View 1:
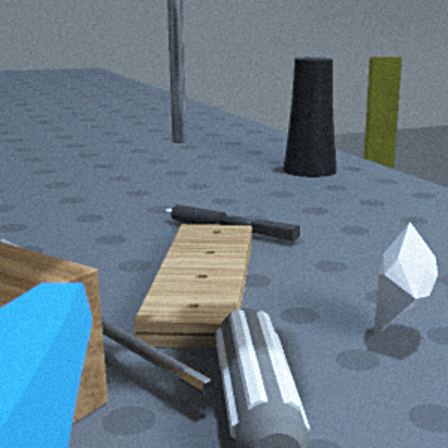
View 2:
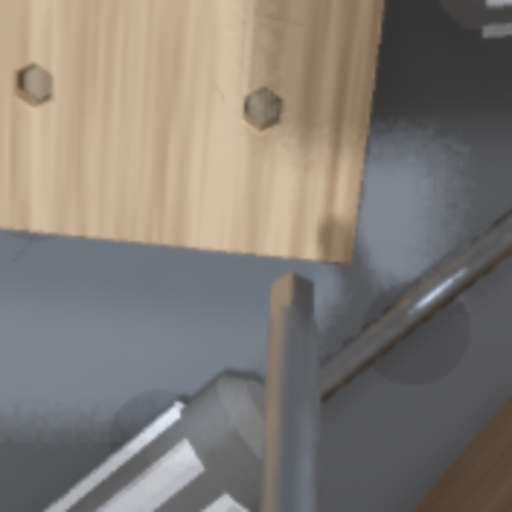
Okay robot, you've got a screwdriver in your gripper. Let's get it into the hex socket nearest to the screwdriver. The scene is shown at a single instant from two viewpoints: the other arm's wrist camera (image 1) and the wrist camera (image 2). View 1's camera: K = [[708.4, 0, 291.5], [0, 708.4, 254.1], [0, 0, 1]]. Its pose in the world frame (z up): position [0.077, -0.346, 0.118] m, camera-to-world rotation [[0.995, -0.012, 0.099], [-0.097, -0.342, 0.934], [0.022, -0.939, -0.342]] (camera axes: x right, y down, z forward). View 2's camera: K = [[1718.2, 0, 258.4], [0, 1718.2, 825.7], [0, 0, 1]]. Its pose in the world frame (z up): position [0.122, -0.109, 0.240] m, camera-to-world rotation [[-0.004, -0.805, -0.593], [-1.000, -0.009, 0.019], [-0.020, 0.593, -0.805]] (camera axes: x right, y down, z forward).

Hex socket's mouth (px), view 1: (191, 305)
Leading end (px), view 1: (179, 142)
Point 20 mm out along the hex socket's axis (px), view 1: (189, 254)
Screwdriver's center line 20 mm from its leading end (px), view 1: (177, 81)
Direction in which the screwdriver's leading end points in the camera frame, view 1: [-0.02, 0.94, 0.34]
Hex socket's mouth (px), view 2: (262, 111)
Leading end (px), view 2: (293, 293)
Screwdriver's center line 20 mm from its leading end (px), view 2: (292, 370)
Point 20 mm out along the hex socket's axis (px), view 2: (259, 155)
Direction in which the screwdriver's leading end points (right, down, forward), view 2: [0.02, -0.59, 0.80]
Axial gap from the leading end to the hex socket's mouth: 0.061 m
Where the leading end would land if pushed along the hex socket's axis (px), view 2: (295, 129)
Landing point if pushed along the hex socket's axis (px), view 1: (184, 310)
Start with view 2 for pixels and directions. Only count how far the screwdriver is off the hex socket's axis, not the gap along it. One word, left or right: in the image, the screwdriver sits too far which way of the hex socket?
right
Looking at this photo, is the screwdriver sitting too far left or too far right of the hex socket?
It's sitting too far right.
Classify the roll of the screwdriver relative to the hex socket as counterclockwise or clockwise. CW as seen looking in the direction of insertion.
Counterclockwise
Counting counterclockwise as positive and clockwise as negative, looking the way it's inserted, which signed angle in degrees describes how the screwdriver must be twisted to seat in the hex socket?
-8.6°
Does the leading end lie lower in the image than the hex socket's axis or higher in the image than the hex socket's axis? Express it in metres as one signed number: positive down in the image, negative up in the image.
0.002
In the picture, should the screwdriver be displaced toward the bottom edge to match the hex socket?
No
